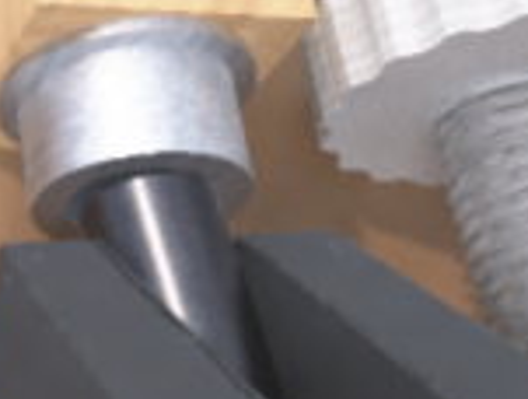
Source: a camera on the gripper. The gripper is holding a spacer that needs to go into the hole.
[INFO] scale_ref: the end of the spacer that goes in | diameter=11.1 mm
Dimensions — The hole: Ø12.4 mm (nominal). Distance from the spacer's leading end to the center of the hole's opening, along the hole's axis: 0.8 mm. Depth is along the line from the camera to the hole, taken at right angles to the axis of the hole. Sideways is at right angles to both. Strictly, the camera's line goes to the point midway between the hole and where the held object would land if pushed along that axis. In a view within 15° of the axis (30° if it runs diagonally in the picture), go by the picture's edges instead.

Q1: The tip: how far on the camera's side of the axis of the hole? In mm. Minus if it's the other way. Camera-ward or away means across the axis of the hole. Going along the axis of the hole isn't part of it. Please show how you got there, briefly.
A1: Tip at (145, 204), hole at (138, 203)
Gap along the axis ≈ 0.8 mm
Pushed straight in, it lands at (143, 196)
Its miss has a component of 5.6 px closer to the camera
Scale that way ≈ 5.27 px/mm
Offset = 5.6 / 5.27 = 1.1 mm
Answer: 1.1
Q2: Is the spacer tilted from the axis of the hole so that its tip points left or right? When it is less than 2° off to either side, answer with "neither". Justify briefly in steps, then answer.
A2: Tip at (145, 204)
10 mm back along its center line: (176, 308)
If it were straight, that would be at (162, 308)
The difference has a component of 13.7 px right
At about 13.33 px/mm, that's 13.7 / 13.33 = 1.0 mm
Its tail end leans asin(1.0 / 10) = 6° that way, so its tip points left
Answer: Left
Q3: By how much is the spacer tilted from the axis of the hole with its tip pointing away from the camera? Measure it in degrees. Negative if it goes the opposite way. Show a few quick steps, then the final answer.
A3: Tip at (145, 204)
10 mm back along its center line: (176, 308)
If it were straight, that would be at (162, 308)
The difference has a component of 2.9 px farther from the camera
At about 4.75 px/mm, that's 2.9 / 4.75 = 0.6 mm
Its tail end leans asin(0.6 / 10) = 3° that way, so its tip points closer to the camera
Answer: -3
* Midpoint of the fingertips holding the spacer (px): (150, 315)
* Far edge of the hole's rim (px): (143, 233)
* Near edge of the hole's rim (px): (133, 170)
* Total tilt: 7°
